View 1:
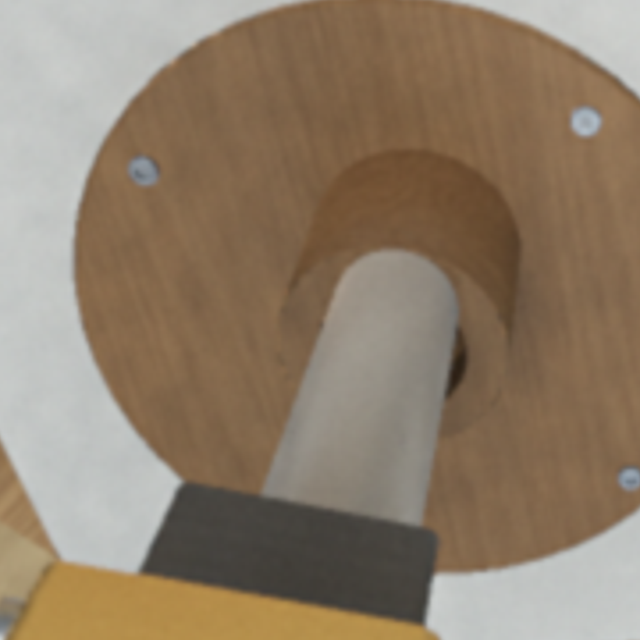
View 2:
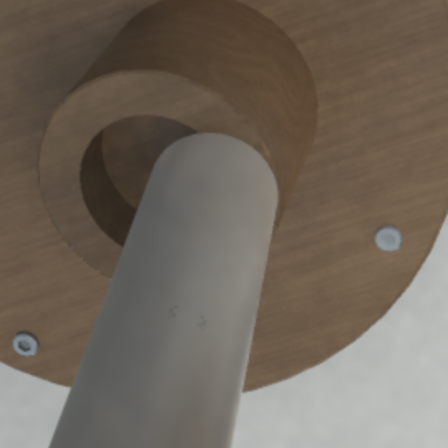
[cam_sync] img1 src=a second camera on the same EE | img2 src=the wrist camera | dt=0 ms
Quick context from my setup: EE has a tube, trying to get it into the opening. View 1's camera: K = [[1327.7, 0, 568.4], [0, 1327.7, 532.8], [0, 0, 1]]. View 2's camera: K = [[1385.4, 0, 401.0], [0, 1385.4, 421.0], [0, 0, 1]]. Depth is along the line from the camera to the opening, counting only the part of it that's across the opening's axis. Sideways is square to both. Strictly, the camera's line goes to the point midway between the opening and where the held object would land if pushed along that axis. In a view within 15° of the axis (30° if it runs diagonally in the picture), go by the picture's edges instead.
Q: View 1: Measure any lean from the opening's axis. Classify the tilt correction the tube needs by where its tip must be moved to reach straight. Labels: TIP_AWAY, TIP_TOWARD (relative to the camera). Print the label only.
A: TIP_TOWARD

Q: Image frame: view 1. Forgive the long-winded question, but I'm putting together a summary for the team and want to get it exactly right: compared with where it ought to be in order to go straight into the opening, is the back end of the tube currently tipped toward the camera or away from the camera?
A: Toward

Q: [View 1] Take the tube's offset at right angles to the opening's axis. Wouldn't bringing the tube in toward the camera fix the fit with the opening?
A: No
